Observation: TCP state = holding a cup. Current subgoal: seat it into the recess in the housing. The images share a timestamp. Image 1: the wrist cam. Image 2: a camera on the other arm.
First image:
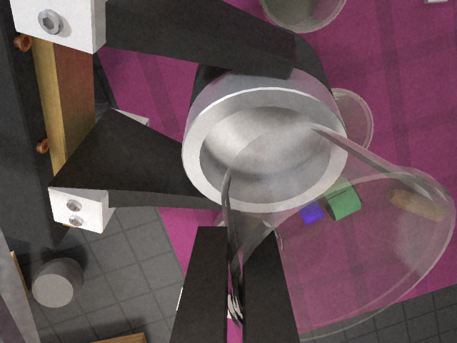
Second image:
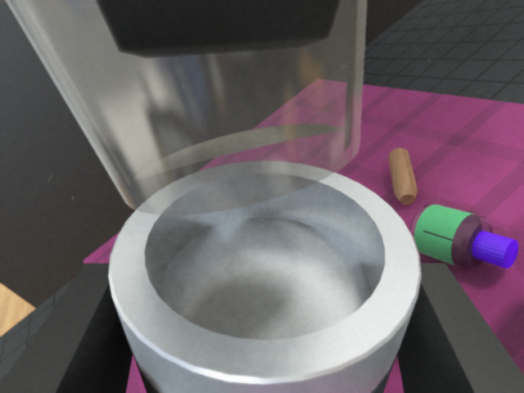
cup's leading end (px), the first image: (286, 184)
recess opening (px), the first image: (264, 161)
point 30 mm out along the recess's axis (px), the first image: (271, 250)
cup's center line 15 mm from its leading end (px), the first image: (312, 223)
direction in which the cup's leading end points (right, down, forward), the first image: [-0.26, -0.56, 0.78]
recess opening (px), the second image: (264, 235)
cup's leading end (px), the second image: (241, 161)
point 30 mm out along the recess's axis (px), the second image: (264, 43)
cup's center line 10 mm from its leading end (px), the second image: (225, 96)
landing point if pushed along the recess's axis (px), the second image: (243, 218)
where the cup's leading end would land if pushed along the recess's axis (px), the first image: (282, 155)
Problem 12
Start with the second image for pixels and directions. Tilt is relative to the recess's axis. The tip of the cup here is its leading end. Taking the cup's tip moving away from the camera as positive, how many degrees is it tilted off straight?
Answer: -14°
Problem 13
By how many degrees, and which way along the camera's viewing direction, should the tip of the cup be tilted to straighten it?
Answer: 14° away from the camera
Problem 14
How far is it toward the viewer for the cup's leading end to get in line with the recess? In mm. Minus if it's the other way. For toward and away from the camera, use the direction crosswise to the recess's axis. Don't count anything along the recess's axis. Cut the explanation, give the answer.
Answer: 4.6
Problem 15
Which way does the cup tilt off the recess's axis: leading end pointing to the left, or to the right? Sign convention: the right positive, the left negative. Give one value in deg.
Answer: 11
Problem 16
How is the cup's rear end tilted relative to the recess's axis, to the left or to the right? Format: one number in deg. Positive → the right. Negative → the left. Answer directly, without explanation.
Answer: -11
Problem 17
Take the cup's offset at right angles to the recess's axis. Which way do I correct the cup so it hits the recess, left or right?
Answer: right
